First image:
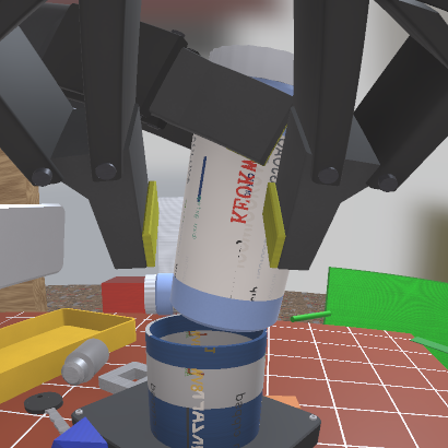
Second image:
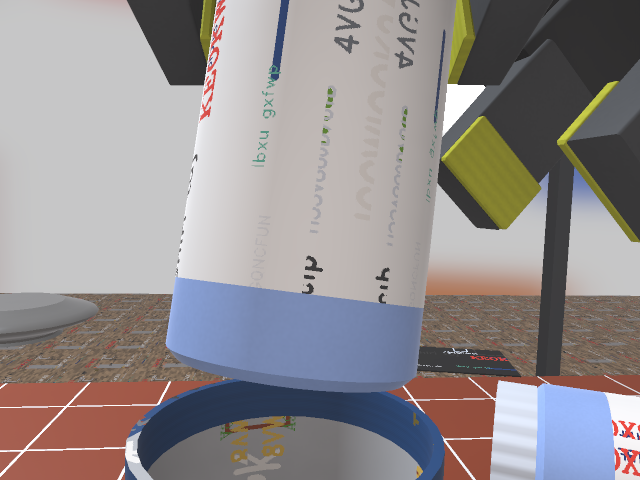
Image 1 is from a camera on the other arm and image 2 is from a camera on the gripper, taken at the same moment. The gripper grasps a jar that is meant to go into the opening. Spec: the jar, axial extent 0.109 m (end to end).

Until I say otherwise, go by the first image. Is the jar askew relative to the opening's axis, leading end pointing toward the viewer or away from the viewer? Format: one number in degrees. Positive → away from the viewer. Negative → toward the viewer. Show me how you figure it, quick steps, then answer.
If it were straight, the jar would be seen about 76° from end-on
It's seen about 69° from end-on
Its top leans 76 - 69 = 7° toward the viewer, so its leading end points away from the viewer
Answer: 7

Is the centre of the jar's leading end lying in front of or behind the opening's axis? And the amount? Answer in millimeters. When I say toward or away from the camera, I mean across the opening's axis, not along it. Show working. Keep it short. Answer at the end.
The first image: leading end at (223, 309), opening at (206, 327)
The second image: leading end at (290, 365), opening at (287, 427)
Let g be the gap along the axis, d the offset away from the first image's camera, and s the offset to the right in the first image
s ≈ 7.6 mm
In the first image it looks 8.0 mm out along the axis: 0.96 g + 0.28 d - 0.01 s = 8.0
In the second image it looks 0.4 mm across the axis (right is positive): -0.98 d - 0.18 s = 0.4
Solving: g = 8.9 mm, d = -1.8 mm
Answer: in front, 1.8 mm

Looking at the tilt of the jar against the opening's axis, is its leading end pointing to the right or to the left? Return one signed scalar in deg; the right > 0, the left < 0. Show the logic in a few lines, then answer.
Leading end at (223, 309)
50 mm back along its center line: (244, 199)
If it were straight, that would be at (225, 196)
The difference has a component of 18.1 px to the right
At about 2.44 px/mm, that's 18.1 / 2.44 = 7.4 mm
Its top leans asin(7.4 / 50) = 9° that way, so its leading end points to the left
Answer: -9
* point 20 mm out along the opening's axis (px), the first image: (206, 284)
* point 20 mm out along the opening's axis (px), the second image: (289, 319)
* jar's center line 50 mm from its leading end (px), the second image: (322, 120)
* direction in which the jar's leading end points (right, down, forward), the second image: [-0.12, 0.99, -0.09]
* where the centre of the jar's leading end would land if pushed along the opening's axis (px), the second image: (290, 409)
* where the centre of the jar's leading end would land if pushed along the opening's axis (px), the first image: (223, 328)
